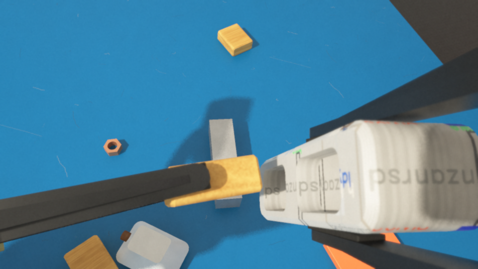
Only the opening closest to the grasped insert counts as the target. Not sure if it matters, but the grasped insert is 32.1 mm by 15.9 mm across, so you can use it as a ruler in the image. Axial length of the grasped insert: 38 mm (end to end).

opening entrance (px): (273, 189)
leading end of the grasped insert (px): (249, 175)
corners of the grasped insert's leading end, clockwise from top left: (237, 164), (257, 156), (263, 188), (242, 191)
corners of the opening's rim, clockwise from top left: (263, 170), (285, 163), (286, 211), (263, 210)
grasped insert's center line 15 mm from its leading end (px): (217, 180)
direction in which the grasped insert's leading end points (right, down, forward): [0.94, -0.12, 0.31]
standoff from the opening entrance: 12.6 mm
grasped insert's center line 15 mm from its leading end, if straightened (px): (216, 175)
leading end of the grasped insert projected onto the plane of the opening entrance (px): (275, 175)
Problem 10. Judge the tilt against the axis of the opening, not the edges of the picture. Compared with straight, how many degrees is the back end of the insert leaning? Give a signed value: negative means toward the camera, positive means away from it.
-6°
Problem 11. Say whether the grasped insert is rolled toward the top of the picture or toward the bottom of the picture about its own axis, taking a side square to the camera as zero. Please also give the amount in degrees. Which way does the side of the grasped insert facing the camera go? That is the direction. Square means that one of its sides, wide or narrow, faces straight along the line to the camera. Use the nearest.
up, 2°
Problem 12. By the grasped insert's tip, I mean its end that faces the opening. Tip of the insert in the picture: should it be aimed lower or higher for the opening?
lower
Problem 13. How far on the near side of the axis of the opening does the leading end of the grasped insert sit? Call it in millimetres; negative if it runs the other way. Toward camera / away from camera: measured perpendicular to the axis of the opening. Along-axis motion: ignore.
3.9
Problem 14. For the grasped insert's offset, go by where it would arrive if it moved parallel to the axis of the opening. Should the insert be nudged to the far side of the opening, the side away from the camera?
Yes
